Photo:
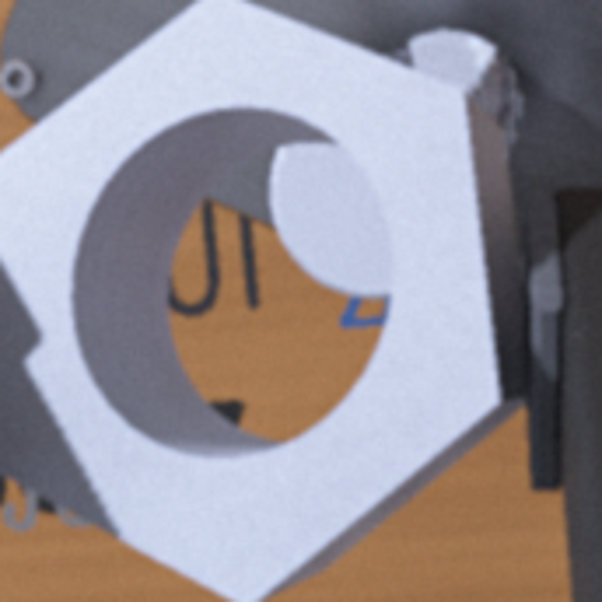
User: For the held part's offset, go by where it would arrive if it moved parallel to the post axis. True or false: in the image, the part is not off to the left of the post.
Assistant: False
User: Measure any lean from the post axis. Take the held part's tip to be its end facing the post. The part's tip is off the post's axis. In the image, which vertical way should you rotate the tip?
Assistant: Up
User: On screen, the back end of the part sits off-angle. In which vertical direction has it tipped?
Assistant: Up
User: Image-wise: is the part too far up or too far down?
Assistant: Too far down
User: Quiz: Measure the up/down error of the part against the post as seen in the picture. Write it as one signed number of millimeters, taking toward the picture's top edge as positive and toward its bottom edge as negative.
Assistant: -2.2 mm
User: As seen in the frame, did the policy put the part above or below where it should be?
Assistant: Below
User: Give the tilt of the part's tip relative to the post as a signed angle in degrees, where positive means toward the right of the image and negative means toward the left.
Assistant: +5°
